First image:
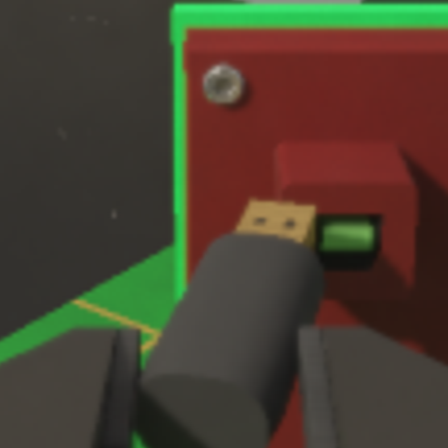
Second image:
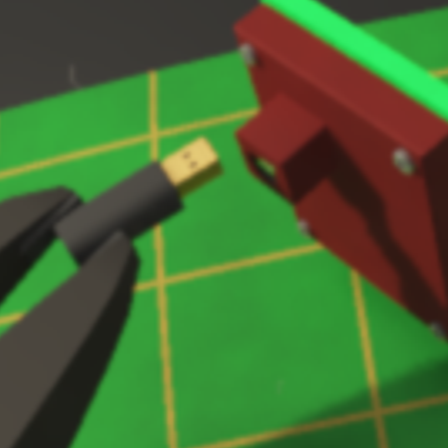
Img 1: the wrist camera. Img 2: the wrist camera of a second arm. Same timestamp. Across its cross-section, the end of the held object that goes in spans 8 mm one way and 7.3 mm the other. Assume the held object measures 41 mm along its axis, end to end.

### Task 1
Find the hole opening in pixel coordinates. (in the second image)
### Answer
x=264, y=169
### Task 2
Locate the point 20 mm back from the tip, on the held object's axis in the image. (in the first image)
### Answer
x=248, y=310
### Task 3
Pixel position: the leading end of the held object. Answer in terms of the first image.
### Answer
x=283, y=229
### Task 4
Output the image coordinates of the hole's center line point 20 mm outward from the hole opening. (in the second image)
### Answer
x=201, y=224
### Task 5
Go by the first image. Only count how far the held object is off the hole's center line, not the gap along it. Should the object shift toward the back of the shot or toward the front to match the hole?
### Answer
Toward the back
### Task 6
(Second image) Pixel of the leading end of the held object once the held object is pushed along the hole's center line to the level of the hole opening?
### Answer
x=235, y=138
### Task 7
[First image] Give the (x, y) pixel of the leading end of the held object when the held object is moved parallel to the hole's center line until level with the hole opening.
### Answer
x=281, y=207
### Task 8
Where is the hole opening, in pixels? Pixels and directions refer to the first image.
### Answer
x=347, y=242
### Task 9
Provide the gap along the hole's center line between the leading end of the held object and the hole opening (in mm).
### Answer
7 mm
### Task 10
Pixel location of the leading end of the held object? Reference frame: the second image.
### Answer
x=215, y=156
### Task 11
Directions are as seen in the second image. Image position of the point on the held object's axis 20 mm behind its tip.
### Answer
x=142, y=201
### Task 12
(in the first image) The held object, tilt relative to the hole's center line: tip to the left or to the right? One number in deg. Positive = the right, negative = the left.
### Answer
14
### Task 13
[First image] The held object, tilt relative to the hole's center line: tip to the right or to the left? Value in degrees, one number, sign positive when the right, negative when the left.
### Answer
14
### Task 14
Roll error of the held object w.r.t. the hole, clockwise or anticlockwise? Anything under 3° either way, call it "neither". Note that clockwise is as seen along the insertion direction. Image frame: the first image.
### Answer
neither
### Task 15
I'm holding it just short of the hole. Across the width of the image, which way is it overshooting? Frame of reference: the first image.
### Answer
To the left.
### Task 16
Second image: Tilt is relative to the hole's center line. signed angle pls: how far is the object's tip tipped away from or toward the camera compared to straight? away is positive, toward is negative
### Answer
-10°
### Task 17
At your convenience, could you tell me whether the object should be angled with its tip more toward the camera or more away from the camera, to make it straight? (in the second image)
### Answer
Away
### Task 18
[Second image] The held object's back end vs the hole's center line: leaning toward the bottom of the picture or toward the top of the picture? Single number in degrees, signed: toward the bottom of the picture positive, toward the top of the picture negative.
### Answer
-10
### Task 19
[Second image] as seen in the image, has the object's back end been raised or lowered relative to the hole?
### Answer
it's been raised.
